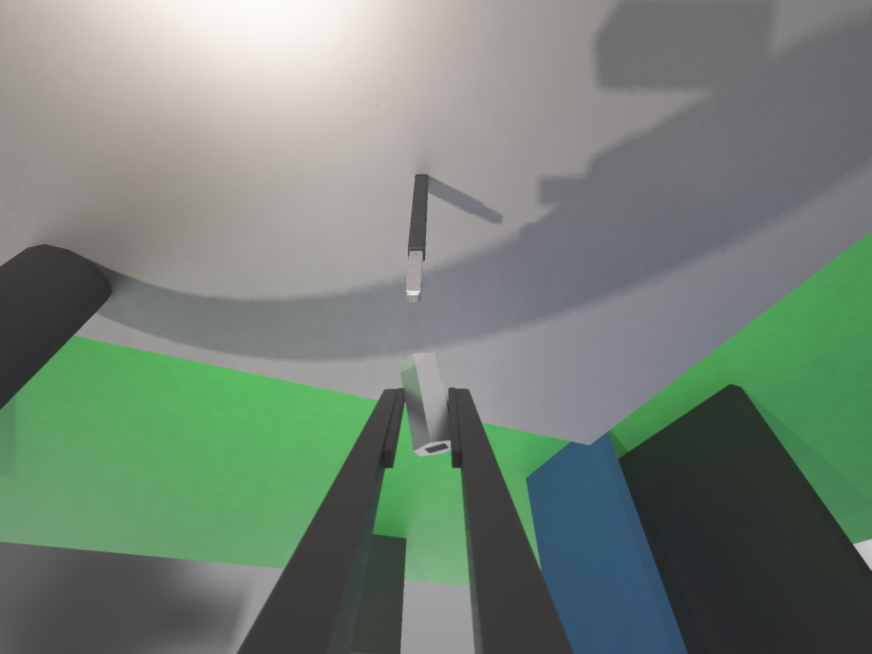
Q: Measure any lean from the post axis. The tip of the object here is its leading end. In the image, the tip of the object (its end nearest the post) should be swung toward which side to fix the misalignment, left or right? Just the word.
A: right
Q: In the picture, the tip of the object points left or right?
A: left
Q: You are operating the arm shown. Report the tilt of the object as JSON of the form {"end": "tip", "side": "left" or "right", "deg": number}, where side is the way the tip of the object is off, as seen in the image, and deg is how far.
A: {"end": "tip", "side": "left", "deg": 12}
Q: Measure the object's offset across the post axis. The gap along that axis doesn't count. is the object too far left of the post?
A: no
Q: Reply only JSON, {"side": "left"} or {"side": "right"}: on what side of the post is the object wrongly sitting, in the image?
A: {"side": "right"}
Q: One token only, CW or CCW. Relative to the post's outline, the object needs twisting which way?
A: CW
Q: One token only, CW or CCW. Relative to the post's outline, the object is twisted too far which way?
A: CCW
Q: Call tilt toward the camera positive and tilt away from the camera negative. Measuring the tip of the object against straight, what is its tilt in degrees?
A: +12°
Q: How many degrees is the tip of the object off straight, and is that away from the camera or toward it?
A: 12°, toward the camera
